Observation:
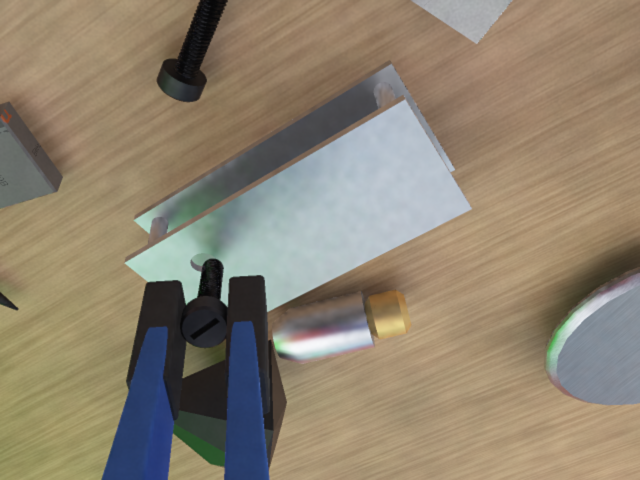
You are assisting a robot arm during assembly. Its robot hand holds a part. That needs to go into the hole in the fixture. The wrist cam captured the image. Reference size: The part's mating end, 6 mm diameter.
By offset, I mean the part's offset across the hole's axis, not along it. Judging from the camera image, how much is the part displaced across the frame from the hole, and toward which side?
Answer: 2.7 mm toward the right
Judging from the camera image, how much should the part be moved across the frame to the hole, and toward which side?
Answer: 2.7 mm toward the left
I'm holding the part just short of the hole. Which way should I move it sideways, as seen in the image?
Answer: Left.
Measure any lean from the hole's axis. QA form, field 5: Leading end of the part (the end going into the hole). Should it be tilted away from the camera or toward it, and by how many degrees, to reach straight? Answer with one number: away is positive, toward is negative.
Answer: -18°
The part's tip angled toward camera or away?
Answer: away
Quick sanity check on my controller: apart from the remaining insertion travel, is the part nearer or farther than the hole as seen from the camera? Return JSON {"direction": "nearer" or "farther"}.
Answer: {"direction": "nearer"}
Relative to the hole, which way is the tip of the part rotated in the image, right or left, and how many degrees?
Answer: Right, 2 degrees
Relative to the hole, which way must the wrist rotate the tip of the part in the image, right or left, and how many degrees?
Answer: Left, 2 degrees
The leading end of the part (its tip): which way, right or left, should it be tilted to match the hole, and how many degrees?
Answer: Left, 2°
